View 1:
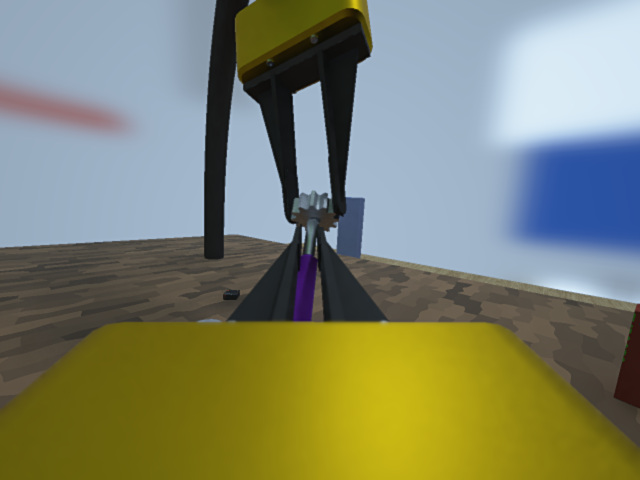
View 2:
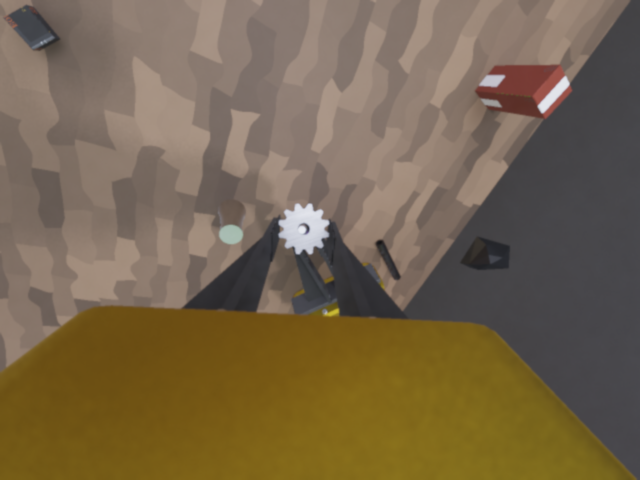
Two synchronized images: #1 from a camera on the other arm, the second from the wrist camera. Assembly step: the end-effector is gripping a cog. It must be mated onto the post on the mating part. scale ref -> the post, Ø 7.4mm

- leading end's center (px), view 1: (314, 220)
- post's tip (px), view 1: (313, 221)
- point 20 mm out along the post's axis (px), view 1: (316, 196)
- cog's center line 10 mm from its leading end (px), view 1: (316, 207)
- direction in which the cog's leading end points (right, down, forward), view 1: [-0.10, 0.88, -0.47]
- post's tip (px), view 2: (301, 229)
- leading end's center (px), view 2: (303, 230)
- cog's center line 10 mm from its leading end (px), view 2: (303, 229)
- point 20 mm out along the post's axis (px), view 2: (301, 227)
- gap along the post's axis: 0 mm
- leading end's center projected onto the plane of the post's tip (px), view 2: (303, 230)
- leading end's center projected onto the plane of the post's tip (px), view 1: (314, 220)

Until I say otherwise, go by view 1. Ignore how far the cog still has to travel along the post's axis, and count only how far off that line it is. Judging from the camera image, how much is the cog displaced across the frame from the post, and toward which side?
1 mm toward the right
